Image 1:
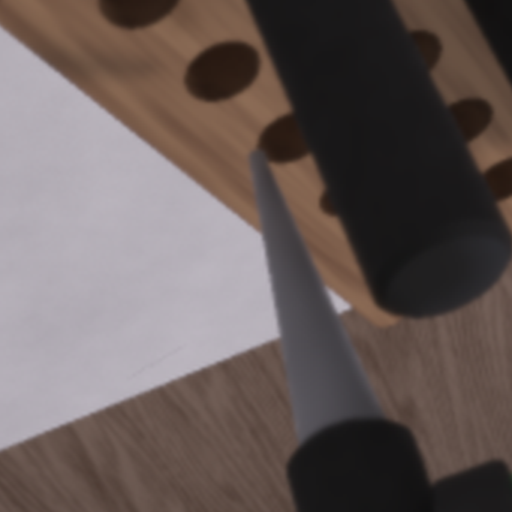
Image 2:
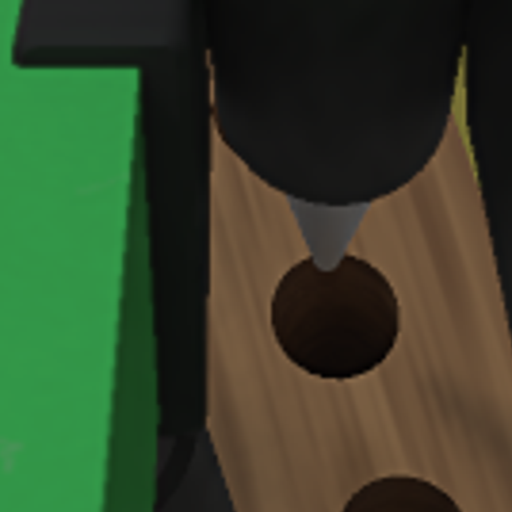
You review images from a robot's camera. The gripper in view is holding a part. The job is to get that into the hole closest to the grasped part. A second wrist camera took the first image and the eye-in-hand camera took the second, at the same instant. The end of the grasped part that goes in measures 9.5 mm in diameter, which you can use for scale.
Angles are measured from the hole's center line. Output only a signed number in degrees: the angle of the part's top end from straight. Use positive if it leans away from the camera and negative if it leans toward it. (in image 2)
-5.8
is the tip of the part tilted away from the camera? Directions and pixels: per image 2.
yes
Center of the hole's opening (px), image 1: (222, 72)
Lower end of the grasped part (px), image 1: (256, 155)
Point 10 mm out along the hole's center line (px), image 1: (245, 130)
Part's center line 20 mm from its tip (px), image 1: (295, 281)
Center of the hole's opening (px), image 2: (334, 315)
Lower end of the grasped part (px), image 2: (326, 258)
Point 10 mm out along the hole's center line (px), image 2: (329, 275)
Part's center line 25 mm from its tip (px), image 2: (329, 171)
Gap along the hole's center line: 1.42 cm
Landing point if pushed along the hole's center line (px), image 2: (334, 315)
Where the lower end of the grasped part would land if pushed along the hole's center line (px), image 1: (222, 71)
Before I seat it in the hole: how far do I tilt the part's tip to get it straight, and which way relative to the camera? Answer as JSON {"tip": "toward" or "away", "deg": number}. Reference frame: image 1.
{"tip": "toward", "deg": 5.3}
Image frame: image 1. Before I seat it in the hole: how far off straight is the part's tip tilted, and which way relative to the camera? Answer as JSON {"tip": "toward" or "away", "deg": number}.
{"tip": "away", "deg": 5.3}
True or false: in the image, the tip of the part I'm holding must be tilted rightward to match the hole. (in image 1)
False
